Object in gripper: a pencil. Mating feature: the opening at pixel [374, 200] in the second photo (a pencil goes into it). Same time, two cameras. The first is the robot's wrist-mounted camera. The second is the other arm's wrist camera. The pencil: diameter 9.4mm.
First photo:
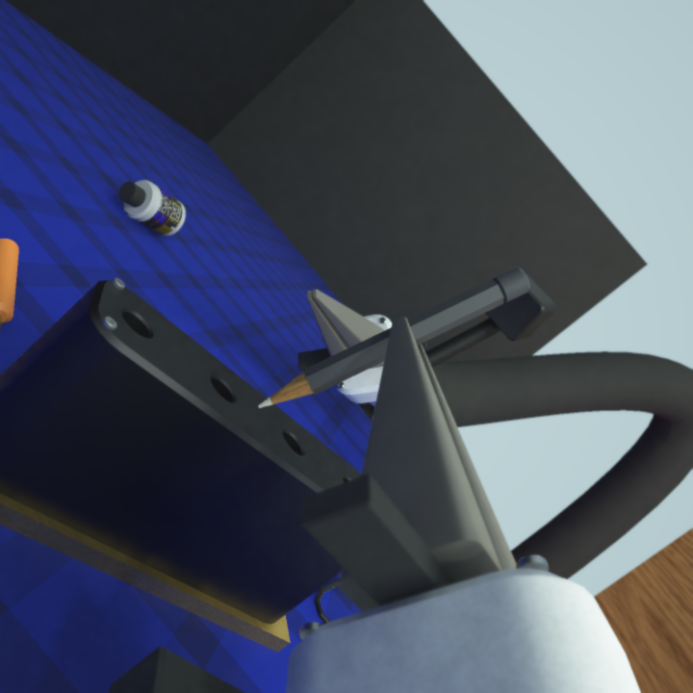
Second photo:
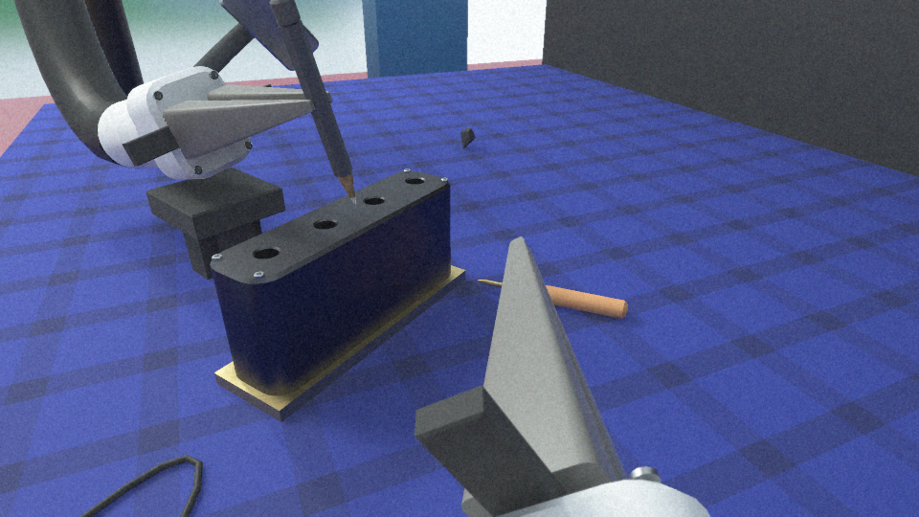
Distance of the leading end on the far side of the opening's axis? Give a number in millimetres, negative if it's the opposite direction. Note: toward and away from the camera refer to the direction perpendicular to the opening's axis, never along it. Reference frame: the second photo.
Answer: -9.9

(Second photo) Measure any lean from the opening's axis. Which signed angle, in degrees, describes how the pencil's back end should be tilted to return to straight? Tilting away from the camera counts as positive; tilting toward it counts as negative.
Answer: +11.5°

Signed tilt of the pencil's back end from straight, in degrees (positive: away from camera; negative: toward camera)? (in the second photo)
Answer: -11.5°

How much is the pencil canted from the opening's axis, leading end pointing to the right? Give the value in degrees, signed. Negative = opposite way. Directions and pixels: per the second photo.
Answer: 12.0

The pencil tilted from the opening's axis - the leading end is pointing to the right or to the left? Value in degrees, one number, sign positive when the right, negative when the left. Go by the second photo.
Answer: 12.0
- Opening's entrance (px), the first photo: (223, 388)
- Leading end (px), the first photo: (258, 406)
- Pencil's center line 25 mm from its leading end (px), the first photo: (325, 374)
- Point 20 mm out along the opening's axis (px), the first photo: (268, 349)
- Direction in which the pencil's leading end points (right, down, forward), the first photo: [-0.90, 0.44, 0.01]
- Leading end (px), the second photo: (355, 204)
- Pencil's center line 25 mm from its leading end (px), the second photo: (339, 161)
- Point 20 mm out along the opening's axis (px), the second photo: (371, 163)
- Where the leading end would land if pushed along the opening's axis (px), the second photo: (355, 209)
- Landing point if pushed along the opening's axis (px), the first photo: (253, 411)
